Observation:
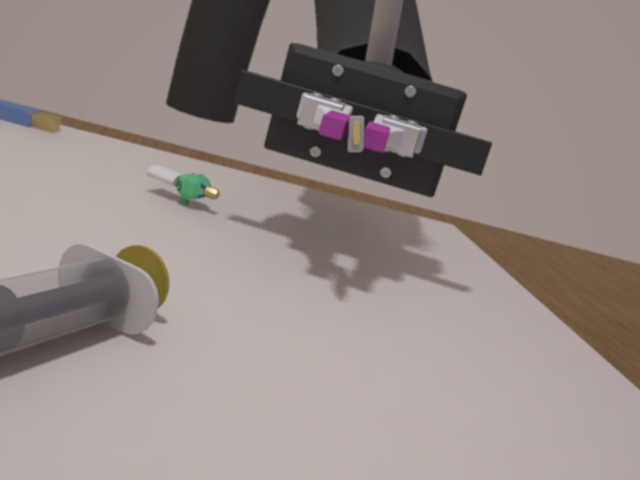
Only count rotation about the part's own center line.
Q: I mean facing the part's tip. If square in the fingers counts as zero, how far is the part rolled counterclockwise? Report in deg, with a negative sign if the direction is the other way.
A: 15

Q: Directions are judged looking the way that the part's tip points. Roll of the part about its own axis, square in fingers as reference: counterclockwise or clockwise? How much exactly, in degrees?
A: Clockwise, 15°

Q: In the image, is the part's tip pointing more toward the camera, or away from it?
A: Toward

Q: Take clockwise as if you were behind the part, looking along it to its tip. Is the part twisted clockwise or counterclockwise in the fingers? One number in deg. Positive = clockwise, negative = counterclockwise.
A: 15
